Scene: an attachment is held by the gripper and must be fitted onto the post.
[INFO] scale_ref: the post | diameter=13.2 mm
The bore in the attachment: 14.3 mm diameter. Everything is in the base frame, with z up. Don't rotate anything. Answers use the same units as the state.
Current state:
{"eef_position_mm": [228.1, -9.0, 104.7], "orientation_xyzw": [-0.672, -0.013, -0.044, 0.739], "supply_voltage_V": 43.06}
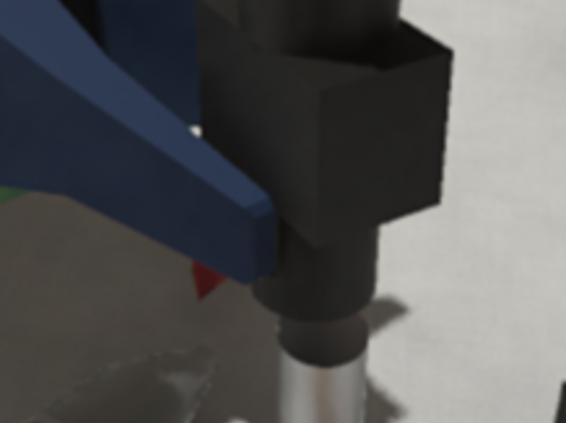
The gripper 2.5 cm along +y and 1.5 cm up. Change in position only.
[0.0, 25.0, 15.0]

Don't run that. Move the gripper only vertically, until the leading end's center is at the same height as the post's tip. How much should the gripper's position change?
[0.0, 0.0, -11.6]
